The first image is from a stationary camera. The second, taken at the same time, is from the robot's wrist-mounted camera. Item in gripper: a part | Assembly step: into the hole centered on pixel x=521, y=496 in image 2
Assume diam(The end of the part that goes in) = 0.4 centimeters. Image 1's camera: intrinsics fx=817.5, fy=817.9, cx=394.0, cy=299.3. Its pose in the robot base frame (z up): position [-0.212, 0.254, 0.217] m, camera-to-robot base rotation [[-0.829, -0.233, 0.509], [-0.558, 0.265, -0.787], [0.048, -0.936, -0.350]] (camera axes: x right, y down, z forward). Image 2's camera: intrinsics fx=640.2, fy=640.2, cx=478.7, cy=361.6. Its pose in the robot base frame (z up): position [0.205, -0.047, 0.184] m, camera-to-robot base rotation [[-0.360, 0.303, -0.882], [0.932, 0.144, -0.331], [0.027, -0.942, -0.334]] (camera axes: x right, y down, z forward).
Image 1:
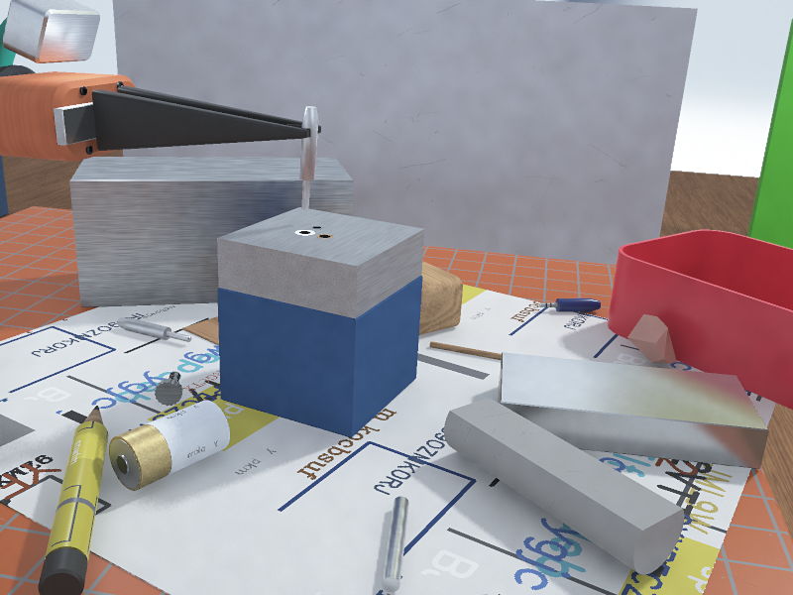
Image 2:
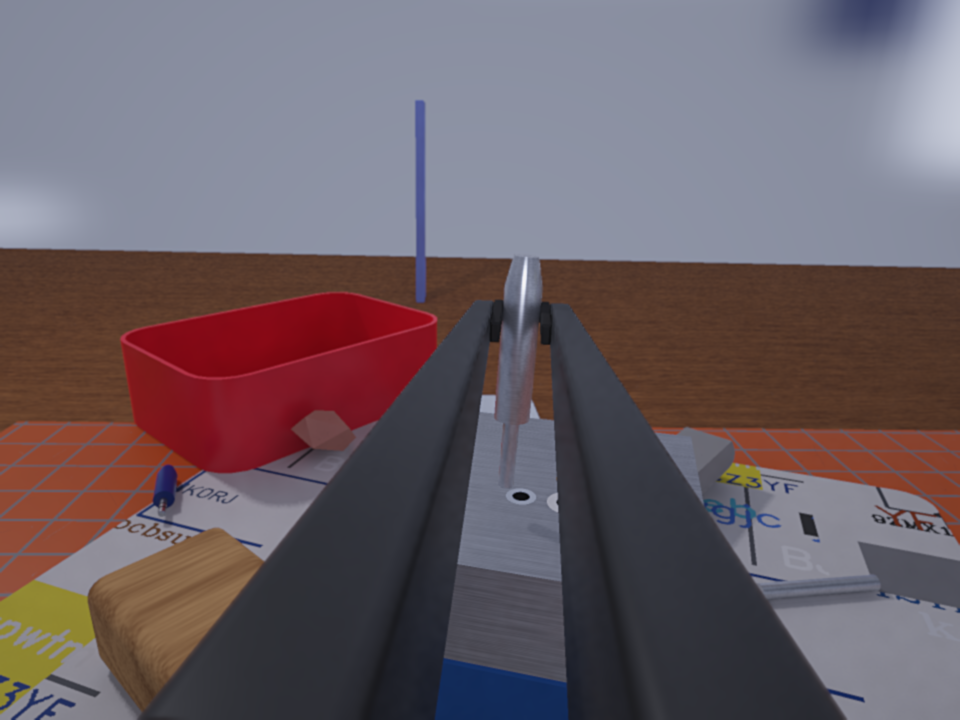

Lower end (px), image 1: x=305, y=210
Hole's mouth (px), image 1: x=316, y=227
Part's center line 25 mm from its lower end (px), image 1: x=307, y=166
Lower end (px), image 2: x=505, y=486
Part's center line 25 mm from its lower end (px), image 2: x=514, y=390
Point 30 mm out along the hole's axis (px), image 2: x=526, y=391
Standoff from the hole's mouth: 7.9 mm
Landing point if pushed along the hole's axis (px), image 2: x=504, y=513
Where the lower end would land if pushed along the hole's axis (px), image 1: x=304, y=223
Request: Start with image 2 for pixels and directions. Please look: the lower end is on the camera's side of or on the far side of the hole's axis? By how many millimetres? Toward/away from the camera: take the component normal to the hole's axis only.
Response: 8.8 mm to the camera's side
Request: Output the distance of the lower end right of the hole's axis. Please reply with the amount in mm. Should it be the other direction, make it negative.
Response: -4.1
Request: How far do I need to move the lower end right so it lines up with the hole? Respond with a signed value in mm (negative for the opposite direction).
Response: +4.1
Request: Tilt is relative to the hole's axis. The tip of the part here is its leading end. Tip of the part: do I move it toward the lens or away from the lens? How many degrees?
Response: Away from the lens, 3.9°
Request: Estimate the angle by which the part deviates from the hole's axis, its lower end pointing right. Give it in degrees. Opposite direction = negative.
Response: -2.3
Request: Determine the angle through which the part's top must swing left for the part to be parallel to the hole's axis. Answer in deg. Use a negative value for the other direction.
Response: +2.3
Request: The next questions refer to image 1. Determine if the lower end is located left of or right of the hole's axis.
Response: Left
